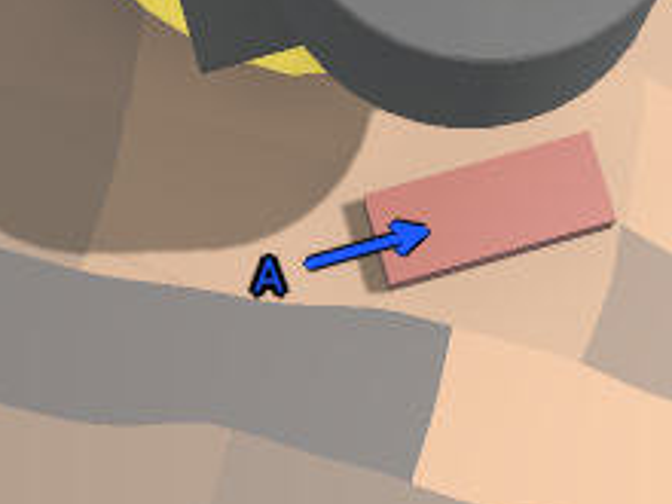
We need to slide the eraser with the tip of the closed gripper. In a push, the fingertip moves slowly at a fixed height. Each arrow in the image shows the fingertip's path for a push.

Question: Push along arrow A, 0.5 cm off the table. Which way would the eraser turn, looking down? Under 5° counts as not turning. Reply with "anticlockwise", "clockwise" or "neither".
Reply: neither

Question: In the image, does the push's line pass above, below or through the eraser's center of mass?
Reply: Through it

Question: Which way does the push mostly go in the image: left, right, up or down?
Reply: right

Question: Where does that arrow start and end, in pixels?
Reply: From (310, 263) to (421, 231)
